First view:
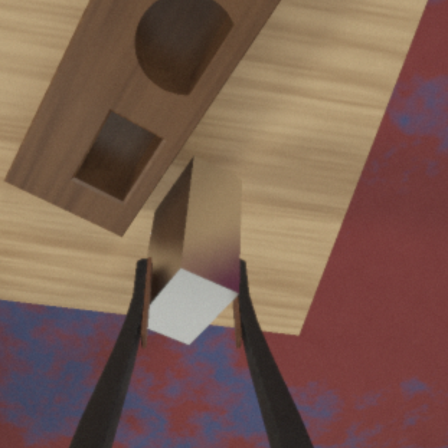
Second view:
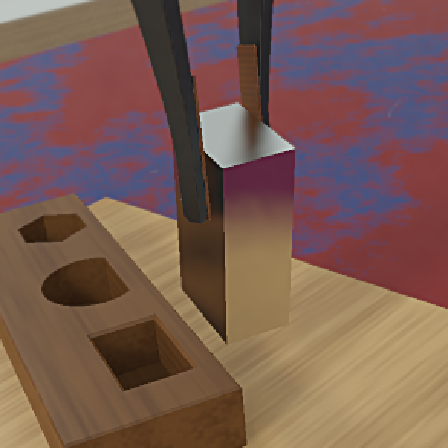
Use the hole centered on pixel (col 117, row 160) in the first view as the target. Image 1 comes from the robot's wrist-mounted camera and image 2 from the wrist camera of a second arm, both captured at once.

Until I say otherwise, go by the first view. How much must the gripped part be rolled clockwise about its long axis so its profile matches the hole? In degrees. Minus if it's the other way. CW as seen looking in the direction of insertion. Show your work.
Across its tip, its midline runs from (173, 184) to (219, 206)
Matched to the hole, that would run from (173, 183) to (219, 207)
So it's rolled about 2° counterclockwise
So: 2
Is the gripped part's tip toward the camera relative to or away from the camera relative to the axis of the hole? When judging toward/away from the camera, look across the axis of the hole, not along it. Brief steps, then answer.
The first view: tip at (197, 195), hole at (117, 160)
The second view: tip at (233, 305), hole at (140, 350)
Let g be the gap along the axis, d the offset away from the first view's camera, and s the offset to the right in the first view
s ≈ 29.2 mm
In the first view it looks 5.6 mm out along the axis: 0.51 g + 0.85 d - 0.11 s = 5.6
In the second view it looks 8.2 mm out along the axis: 0.84 g - 0.42 d + 0.34 s = 8.2
Solving: g = 2.4 mm, d = 8.9 mm
So: away
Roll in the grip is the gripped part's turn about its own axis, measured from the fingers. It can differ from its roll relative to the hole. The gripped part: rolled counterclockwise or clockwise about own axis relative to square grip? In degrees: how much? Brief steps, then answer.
Across its tip, its midline runs from (173, 184) to (219, 206)
Square in the fingers, that would run from (170, 194) to (223, 196)
So it's rolled about 29° clockwise
So: clockwise, 29 degrees
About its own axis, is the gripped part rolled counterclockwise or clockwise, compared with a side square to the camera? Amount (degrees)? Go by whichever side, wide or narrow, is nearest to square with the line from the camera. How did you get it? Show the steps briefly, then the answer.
Across its tip, its midline runs from (173, 184) to (219, 206)
Square to the camera, that would run from (170, 192) to (223, 198)
So it's rolled about 25° clockwise
So: clockwise, 25 degrees
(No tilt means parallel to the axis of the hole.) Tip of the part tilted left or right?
Right
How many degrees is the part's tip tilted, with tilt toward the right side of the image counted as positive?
2°
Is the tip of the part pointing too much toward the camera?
Yes
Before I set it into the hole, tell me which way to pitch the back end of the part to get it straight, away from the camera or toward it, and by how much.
Toward the camera by 7°
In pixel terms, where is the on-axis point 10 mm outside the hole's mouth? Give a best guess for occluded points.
(114, 175)
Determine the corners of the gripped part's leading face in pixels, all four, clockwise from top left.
(194, 155), (242, 179), (199, 231), (154, 210)
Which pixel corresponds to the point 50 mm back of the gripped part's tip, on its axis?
(185, 301)
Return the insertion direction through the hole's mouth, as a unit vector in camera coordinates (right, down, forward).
[0.02, -0.64, 0.77]
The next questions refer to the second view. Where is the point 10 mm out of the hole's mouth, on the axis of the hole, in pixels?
(135, 319)
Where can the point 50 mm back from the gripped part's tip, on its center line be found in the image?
(231, 144)
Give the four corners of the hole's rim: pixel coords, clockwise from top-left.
(90, 335), (153, 316), (193, 366), (124, 388)
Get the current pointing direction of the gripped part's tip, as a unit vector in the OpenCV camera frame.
[0.07, 0.75, 0.65]
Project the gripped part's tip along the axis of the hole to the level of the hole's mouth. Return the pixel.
(234, 313)
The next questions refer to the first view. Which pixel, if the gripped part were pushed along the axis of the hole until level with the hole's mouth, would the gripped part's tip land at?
(197, 191)
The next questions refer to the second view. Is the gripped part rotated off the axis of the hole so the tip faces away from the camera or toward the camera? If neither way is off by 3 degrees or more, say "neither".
away
